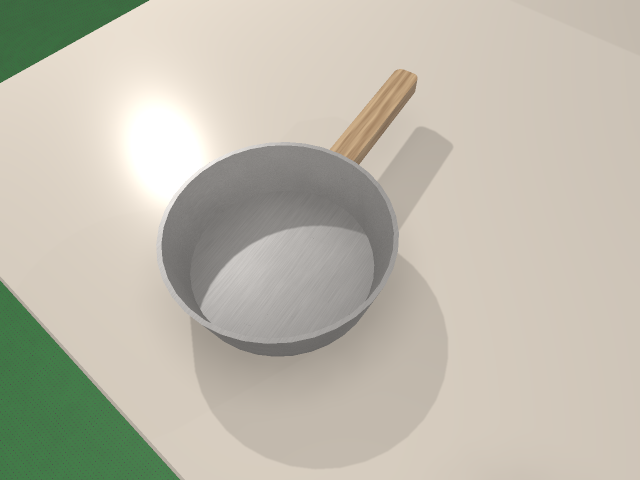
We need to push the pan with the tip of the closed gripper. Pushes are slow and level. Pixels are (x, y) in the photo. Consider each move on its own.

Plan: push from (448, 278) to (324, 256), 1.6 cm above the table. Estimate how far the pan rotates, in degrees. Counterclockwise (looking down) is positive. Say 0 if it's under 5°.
0

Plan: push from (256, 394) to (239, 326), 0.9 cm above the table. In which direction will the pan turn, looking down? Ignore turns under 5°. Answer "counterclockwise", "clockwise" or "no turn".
clockwise

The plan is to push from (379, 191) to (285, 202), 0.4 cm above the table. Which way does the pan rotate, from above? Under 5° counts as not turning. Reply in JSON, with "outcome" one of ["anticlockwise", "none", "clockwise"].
{"outcome": "anticlockwise"}
